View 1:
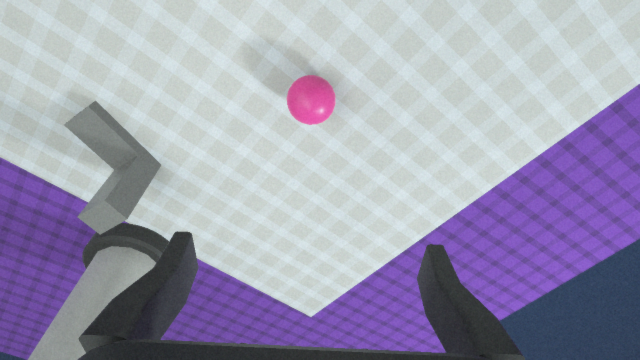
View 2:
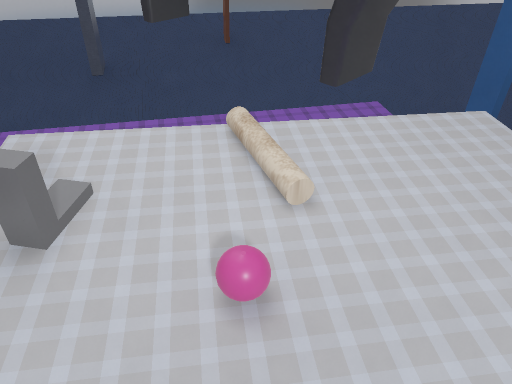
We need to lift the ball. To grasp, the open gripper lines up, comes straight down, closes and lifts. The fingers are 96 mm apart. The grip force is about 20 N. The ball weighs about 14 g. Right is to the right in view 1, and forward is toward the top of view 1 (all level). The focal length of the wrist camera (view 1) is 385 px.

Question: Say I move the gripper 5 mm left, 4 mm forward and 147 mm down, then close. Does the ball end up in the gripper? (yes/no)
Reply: yes

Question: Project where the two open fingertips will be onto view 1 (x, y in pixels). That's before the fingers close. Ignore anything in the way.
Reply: [243, 97] and [375, 105]
